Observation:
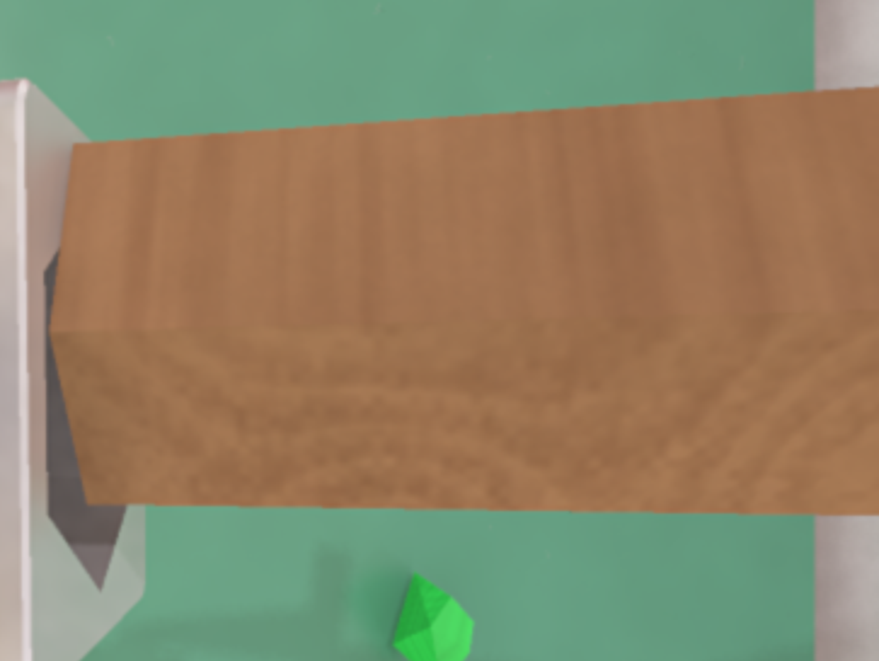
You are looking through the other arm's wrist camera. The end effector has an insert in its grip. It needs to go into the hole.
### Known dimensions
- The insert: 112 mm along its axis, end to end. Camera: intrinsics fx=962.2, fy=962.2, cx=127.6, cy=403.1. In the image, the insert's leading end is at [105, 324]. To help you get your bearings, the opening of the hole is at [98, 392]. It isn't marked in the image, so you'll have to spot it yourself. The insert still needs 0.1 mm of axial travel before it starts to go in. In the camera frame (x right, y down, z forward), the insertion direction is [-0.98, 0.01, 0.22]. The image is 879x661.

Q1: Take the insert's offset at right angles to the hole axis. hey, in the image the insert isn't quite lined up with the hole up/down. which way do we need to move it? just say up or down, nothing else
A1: down
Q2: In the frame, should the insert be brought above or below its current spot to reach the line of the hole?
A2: Below
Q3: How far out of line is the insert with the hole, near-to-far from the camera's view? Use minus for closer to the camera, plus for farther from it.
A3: +2 mm
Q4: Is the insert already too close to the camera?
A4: No
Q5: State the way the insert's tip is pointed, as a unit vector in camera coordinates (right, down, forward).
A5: [-0.98, 0.01, 0.22]
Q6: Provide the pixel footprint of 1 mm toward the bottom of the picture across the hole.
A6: 11.9
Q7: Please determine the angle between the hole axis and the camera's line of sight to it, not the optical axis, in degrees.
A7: 76°
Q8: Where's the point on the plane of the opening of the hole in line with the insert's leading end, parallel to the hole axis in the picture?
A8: [103, 324]
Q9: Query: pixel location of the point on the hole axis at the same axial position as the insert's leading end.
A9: [100, 392]
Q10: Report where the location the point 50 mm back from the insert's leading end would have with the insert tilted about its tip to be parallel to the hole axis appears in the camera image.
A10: [756, 306]
